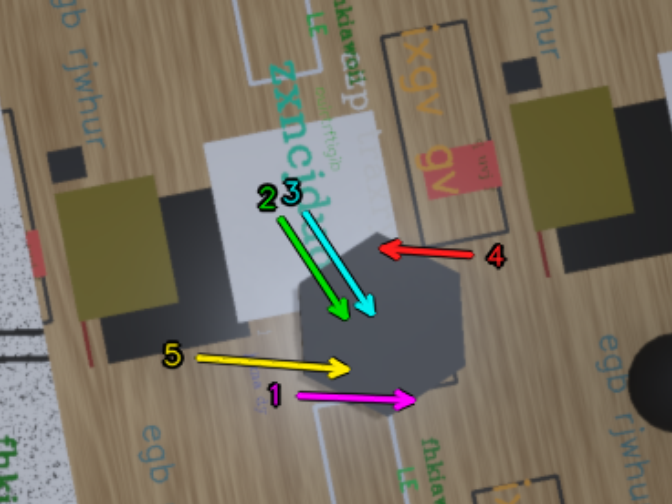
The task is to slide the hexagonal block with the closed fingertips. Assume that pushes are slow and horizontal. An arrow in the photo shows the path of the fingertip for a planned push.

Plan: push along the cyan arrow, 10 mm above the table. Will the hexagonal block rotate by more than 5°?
No
